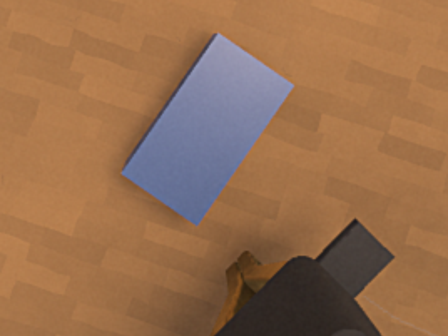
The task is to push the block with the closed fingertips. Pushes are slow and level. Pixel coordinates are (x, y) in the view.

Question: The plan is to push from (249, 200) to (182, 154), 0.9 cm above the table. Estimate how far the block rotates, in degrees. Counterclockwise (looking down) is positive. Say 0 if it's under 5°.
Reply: -32
